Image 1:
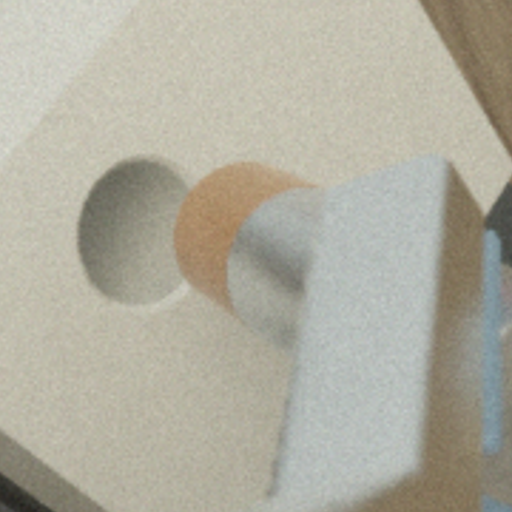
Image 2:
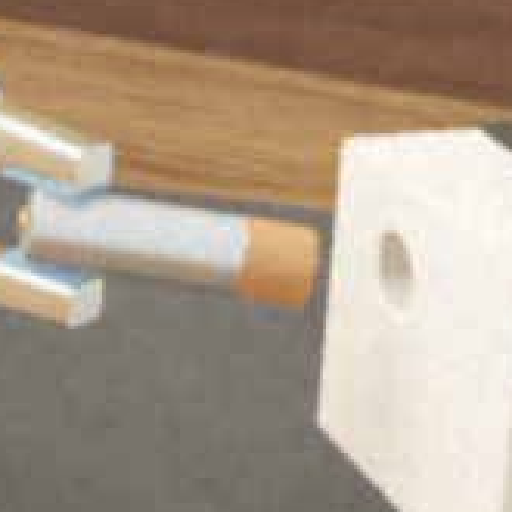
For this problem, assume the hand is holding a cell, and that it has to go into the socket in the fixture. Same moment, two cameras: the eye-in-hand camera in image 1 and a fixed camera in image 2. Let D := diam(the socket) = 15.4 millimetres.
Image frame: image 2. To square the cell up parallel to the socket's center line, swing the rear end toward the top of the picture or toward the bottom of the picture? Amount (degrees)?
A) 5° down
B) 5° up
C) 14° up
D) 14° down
D
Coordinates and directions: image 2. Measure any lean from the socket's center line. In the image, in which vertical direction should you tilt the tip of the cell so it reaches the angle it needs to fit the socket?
Up
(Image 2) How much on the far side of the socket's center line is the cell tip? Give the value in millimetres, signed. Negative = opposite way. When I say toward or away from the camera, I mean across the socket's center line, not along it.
-1.7
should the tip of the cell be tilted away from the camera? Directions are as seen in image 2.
yes
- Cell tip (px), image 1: [244, 234]
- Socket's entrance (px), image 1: [146, 235]
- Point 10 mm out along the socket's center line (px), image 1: [207, 247]
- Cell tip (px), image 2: [306, 268]
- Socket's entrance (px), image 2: [393, 273]
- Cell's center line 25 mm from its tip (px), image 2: [169, 245]
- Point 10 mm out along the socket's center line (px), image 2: [342, 278]
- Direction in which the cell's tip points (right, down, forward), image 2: [0.95, 0.17, 0.25]
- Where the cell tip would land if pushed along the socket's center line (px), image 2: [396, 260]
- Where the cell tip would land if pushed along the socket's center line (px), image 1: [133, 213]
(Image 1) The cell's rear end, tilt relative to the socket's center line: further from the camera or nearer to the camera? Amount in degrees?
15° nearer
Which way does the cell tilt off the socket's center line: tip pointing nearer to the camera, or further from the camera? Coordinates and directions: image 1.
Further
